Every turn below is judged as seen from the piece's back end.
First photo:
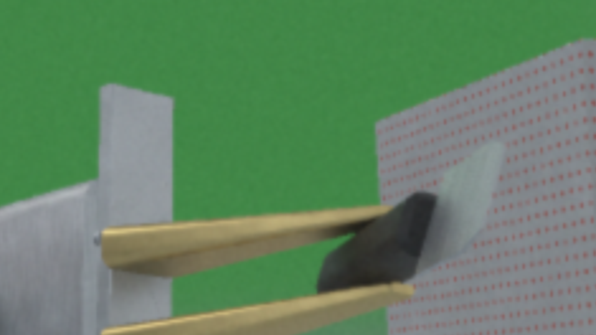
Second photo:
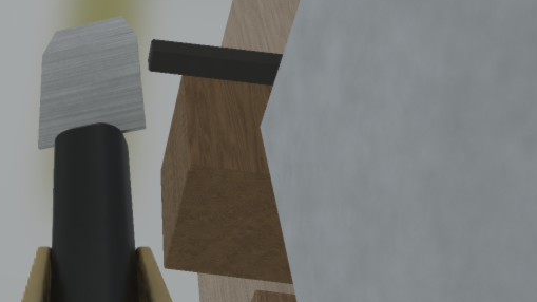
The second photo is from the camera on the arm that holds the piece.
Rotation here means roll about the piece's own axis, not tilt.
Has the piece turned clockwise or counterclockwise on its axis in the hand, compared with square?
counterclockwise
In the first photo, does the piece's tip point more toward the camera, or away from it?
toward
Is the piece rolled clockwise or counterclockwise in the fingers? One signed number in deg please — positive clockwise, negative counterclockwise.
-17.6
